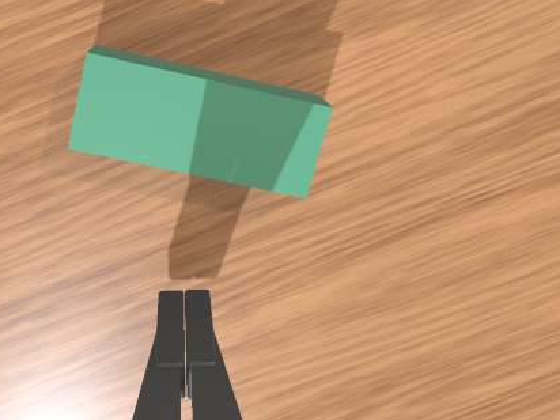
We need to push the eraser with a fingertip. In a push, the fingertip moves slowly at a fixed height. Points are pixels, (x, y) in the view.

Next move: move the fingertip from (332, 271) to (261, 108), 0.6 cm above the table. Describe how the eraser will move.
It slides, and turns counterclockwise by about 30° (seen from above).
